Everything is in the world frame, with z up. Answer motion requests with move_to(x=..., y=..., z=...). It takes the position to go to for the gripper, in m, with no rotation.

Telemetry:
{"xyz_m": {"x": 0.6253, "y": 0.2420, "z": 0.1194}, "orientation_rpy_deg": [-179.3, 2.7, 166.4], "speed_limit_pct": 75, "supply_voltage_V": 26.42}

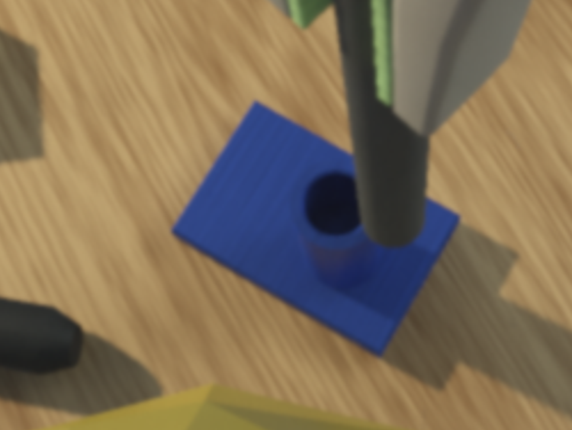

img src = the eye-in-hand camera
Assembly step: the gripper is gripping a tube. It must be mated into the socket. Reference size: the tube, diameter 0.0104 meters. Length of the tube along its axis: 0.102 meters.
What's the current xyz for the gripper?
{"x": 0.6253, "y": 0.2420, "z": 0.1194}
